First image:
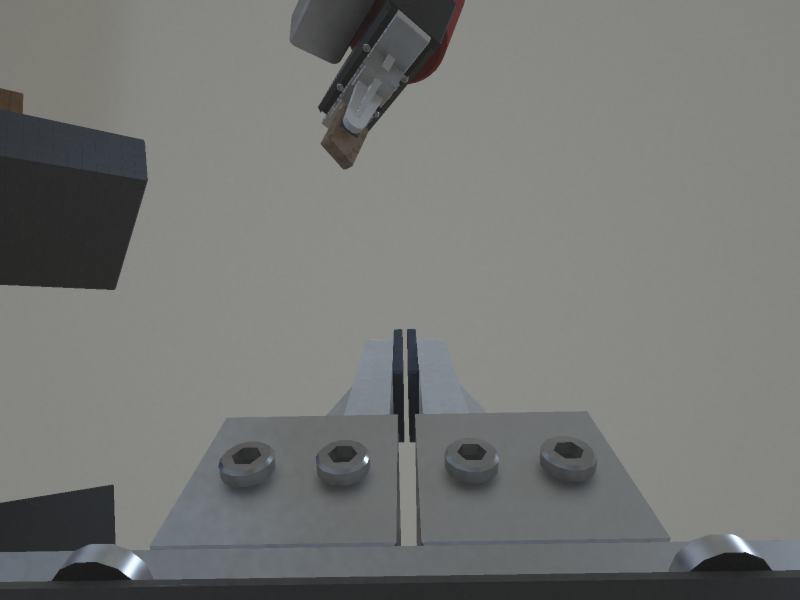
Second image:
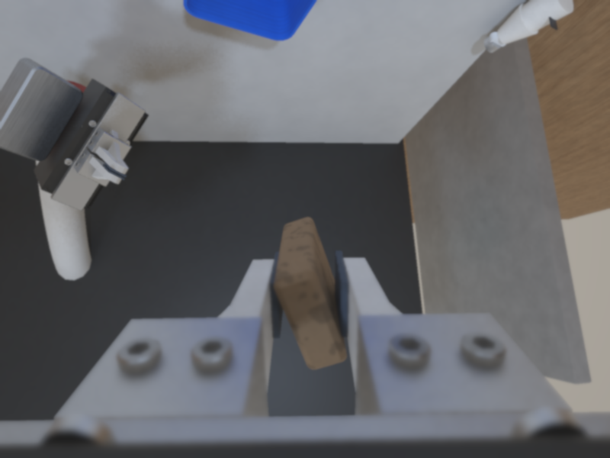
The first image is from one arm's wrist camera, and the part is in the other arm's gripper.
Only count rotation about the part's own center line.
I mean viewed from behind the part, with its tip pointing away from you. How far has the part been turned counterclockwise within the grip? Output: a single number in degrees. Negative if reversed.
18

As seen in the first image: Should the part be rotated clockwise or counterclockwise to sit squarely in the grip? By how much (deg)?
18° counterclockwise
